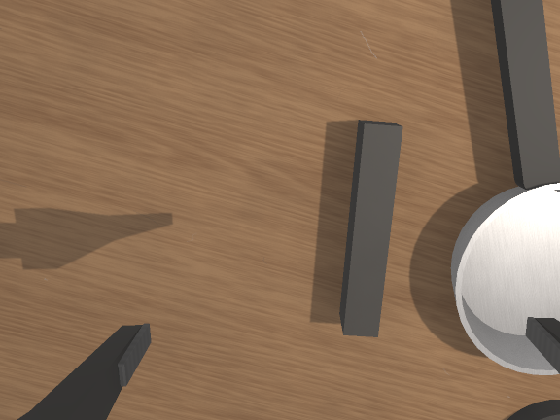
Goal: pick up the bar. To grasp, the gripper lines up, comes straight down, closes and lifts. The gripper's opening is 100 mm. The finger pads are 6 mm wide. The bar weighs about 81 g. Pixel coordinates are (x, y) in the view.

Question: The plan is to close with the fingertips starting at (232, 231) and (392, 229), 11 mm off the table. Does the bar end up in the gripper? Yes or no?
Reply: Yes
